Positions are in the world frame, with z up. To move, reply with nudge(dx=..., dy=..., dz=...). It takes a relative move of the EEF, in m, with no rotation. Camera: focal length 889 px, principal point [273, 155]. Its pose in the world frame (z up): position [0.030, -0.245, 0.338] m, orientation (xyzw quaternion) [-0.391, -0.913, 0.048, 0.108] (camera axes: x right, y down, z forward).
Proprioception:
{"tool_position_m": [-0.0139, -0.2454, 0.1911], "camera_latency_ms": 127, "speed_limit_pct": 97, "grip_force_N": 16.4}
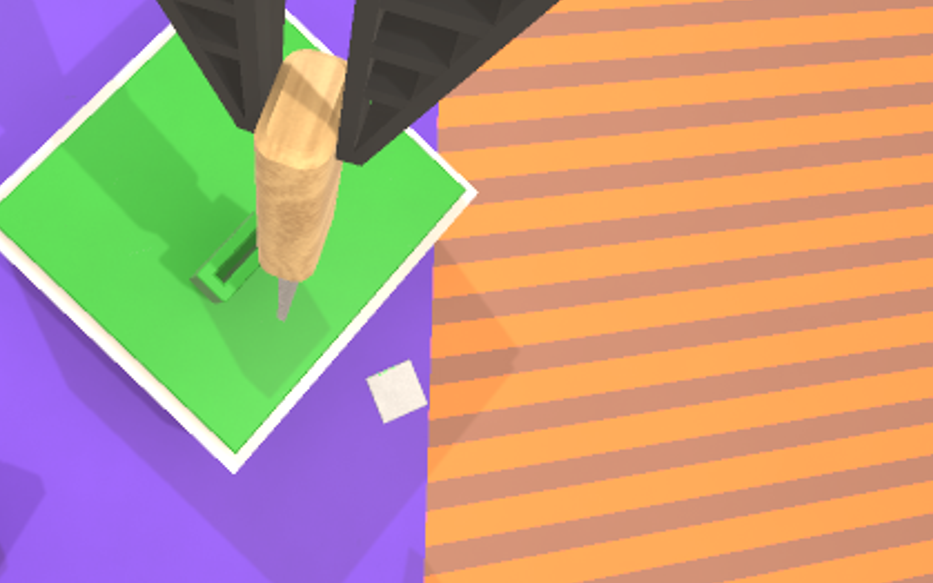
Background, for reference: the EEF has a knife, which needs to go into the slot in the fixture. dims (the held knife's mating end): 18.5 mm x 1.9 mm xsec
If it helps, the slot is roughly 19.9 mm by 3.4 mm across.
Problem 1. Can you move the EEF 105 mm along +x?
nudge(dx=0.1050, dy=0.0000, dz=0.0000)

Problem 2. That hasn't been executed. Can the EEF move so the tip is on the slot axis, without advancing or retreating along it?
nudge(dx=-0.0005, dy=-0.0168, dz=0.0000)
